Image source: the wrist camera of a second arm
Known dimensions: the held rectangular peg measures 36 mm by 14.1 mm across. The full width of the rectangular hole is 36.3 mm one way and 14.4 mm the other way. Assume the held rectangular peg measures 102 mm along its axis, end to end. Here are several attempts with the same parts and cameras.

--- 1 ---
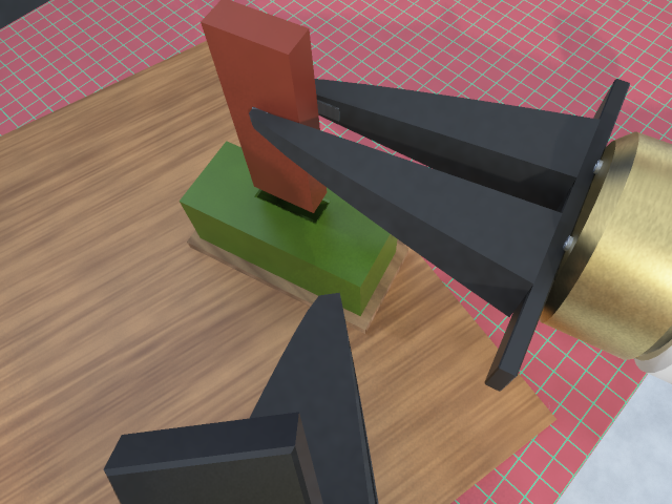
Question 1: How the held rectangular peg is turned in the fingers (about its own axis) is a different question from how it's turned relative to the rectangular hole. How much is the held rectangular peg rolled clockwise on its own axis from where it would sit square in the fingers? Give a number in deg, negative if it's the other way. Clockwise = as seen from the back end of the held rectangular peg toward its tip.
0.0
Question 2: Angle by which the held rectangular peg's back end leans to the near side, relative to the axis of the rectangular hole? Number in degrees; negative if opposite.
0.0
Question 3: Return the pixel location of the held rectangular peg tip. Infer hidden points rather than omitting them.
(290, 189)
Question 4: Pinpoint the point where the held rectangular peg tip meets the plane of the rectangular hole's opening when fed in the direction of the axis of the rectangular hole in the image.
(292, 198)

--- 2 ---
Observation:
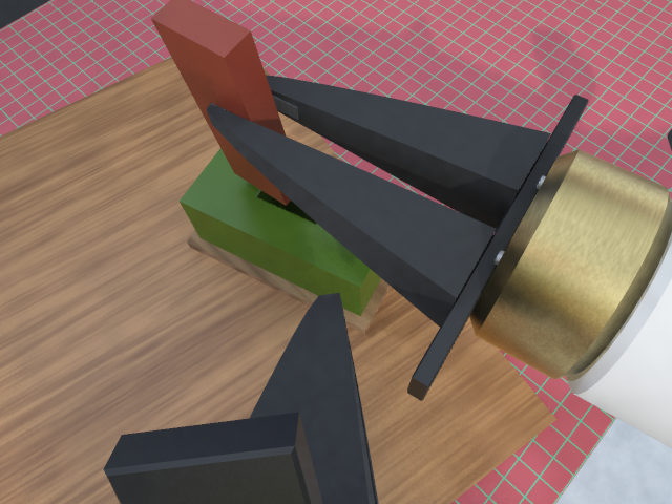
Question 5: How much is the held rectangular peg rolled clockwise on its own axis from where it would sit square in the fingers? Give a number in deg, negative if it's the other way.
4.3
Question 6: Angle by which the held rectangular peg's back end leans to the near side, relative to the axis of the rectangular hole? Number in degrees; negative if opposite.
1.7
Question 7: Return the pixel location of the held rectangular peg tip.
(268, 179)
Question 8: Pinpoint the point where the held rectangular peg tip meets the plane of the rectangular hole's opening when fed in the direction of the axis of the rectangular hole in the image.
(270, 189)

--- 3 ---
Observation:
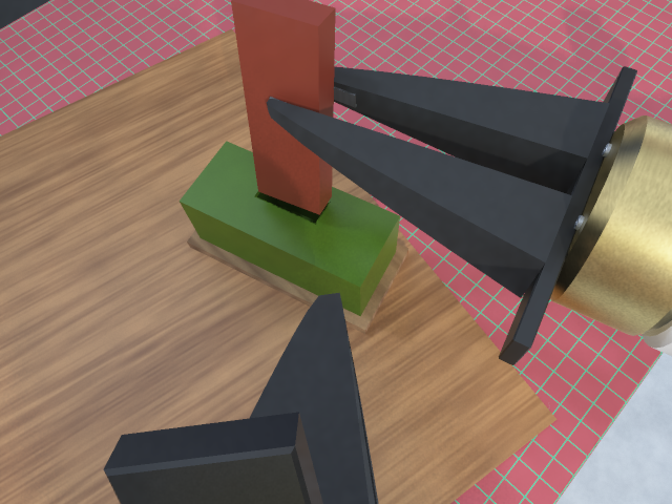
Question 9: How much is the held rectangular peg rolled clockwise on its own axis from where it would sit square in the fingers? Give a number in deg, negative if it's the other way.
-3.2
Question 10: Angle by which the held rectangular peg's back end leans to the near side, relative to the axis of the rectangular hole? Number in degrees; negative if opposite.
-8.4
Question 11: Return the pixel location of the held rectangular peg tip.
(295, 194)
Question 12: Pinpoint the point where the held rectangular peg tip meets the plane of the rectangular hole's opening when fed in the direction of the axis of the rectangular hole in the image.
(296, 200)

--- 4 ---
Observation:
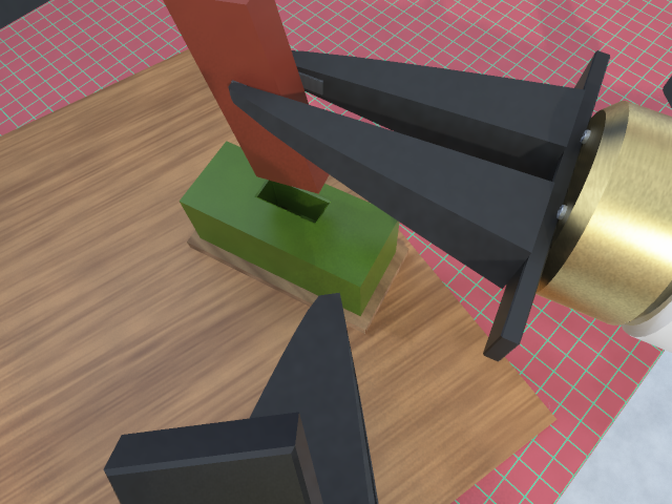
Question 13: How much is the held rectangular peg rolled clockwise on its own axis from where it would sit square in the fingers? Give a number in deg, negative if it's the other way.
0.2
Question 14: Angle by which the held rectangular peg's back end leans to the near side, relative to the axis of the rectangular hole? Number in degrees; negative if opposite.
-4.7
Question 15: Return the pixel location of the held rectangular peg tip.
(293, 174)
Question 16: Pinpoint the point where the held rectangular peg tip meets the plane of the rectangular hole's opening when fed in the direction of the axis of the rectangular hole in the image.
(298, 198)

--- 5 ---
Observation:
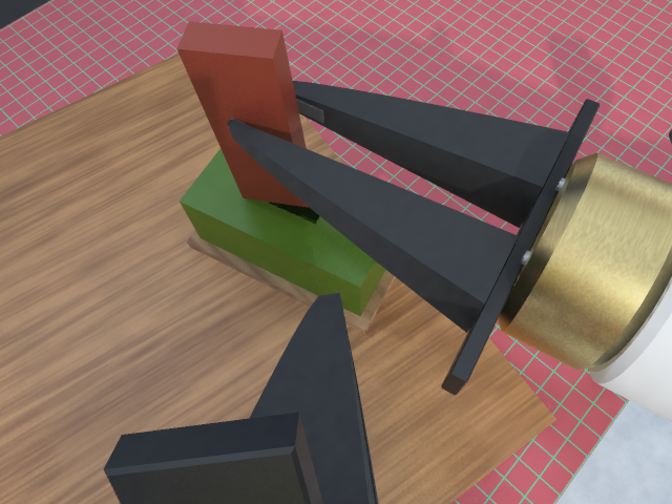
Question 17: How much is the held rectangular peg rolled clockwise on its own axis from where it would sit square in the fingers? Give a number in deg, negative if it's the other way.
-19.3
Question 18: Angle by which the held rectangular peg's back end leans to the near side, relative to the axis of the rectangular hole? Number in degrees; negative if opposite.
0.7
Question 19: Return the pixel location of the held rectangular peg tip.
(278, 191)
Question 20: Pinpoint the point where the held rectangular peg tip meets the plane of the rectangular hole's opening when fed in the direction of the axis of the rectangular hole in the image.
(278, 193)

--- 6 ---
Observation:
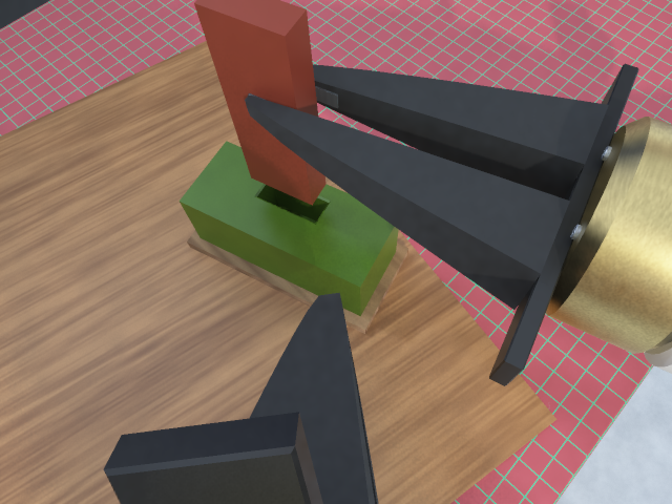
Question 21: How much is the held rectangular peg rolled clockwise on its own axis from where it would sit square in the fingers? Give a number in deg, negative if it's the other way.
0.0
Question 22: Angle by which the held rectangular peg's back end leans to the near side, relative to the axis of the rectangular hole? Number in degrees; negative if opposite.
0.0
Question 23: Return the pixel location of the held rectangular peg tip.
(288, 181)
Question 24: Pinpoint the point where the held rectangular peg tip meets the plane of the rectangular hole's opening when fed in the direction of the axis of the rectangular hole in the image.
(292, 198)

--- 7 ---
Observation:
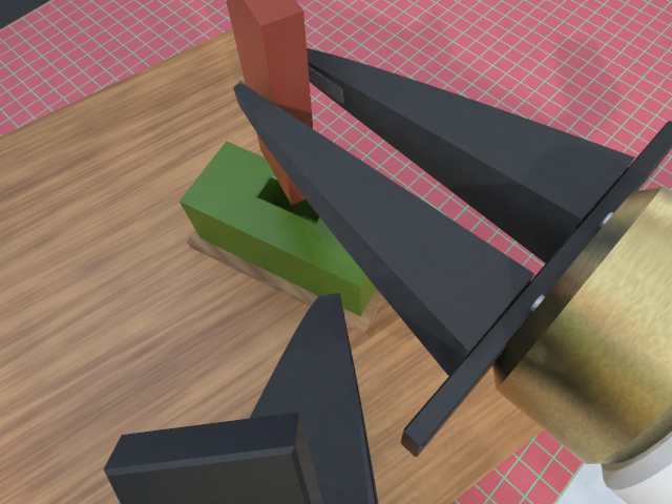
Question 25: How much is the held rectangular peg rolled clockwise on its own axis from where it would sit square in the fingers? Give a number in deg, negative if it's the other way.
18.7
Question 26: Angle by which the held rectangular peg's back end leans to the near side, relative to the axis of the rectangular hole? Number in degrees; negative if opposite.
1.4
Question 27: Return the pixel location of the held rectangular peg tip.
(288, 171)
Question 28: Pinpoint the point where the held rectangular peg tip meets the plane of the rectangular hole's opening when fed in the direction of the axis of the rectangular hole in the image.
(295, 202)

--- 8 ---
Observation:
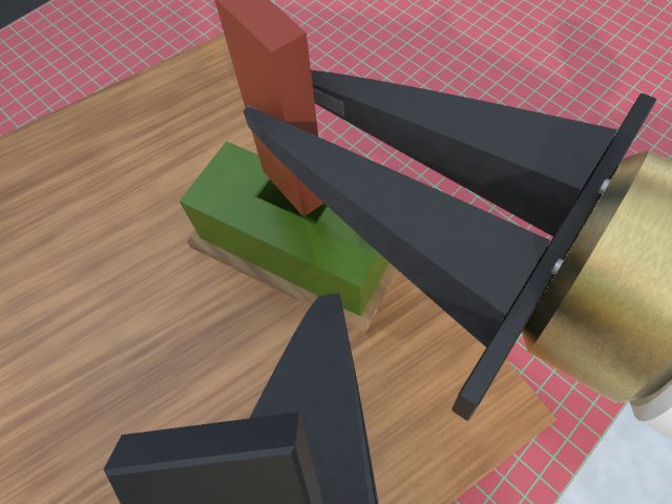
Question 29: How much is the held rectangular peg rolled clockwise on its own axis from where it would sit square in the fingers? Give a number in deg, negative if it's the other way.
16.4
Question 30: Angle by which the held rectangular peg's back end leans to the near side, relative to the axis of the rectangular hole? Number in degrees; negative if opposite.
-0.7
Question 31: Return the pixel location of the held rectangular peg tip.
(293, 186)
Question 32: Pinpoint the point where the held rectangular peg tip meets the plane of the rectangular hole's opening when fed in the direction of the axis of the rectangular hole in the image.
(296, 200)
